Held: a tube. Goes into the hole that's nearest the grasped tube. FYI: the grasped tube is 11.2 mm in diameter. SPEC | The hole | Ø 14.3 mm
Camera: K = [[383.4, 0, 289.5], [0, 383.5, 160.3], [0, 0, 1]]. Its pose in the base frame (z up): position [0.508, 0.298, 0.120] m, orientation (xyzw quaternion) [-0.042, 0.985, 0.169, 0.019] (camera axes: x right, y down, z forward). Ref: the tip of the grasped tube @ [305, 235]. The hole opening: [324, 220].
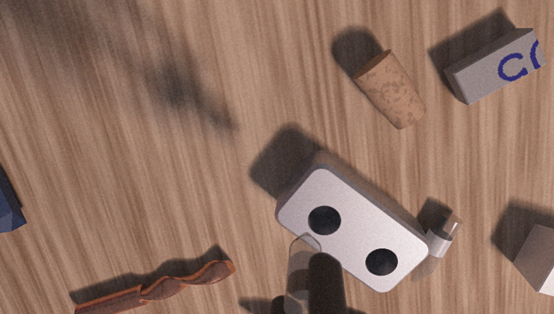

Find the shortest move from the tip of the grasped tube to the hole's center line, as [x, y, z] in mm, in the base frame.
[-8.1, 5.4, 0.0]
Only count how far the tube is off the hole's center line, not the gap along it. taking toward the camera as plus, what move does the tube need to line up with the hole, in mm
-6.4 mm
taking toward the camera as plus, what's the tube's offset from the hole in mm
+6.4 mm
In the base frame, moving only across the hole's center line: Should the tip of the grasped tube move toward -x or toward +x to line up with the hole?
-x
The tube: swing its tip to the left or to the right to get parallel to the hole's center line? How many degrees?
0 degrees
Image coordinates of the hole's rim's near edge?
[324, 205]
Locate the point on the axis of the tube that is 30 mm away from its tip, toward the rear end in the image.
[304, 288]
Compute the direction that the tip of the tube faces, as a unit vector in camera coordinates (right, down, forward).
[0.05, -0.33, 0.94]
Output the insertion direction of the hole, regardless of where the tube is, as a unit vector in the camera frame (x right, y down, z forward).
[0.05, -0.33, 0.94]
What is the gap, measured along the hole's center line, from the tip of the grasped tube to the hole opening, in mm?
22.8 mm
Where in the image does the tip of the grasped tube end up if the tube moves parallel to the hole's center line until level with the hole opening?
[306, 207]
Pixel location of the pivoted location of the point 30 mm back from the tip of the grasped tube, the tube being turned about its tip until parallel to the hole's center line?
[304, 288]
